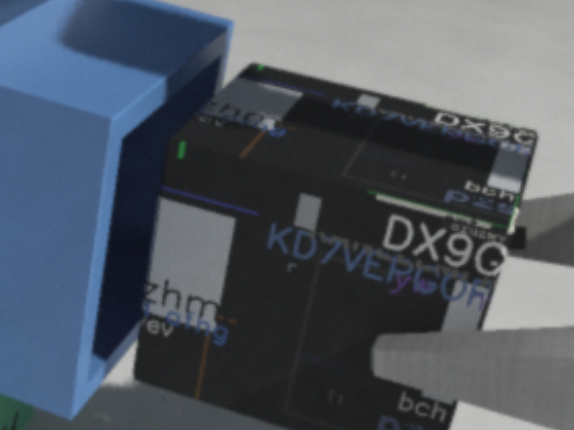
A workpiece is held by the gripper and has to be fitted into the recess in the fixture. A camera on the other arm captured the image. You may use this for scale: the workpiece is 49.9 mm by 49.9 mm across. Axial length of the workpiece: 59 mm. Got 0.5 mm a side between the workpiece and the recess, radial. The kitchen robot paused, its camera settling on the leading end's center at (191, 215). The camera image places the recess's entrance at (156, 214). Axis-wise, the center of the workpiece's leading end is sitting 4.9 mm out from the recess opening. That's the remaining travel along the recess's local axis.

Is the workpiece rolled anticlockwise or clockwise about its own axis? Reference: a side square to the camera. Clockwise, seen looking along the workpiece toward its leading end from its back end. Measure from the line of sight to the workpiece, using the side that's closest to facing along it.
anticlockwise

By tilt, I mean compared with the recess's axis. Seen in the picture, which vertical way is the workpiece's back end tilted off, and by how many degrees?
Up, 2.0°

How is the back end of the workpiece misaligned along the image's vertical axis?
Tilted up

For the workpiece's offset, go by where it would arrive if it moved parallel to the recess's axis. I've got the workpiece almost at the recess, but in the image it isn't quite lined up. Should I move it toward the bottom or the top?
bottom

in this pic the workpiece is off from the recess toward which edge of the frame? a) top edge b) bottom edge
a

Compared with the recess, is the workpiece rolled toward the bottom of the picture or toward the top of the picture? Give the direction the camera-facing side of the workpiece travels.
up

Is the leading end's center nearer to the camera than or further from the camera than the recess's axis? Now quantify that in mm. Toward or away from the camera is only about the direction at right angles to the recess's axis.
further, 7 mm

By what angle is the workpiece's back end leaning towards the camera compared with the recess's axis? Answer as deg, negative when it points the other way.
-0.4

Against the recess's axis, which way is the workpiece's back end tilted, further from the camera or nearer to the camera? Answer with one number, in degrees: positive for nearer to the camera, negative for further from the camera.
-0.4

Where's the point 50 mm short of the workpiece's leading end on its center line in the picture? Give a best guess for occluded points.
(439, 284)

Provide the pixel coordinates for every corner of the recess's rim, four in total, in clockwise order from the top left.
(121, 138), (222, 53), (181, 270), (86, 384)

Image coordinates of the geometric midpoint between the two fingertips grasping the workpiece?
(407, 284)

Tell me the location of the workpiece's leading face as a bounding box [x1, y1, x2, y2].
[132, 66, 246, 372]

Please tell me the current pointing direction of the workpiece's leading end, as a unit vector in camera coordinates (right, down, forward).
[-0.92, -0.29, 0.26]

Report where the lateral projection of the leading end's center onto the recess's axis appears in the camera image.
(179, 221)

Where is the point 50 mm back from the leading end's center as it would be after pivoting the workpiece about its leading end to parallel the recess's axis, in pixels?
(436, 293)

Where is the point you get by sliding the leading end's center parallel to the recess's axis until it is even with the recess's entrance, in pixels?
(168, 207)
